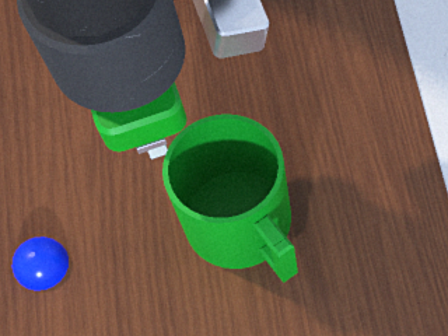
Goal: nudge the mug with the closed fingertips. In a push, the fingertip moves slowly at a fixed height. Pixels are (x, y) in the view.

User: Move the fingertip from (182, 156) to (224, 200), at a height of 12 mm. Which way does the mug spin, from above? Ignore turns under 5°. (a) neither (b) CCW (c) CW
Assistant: a
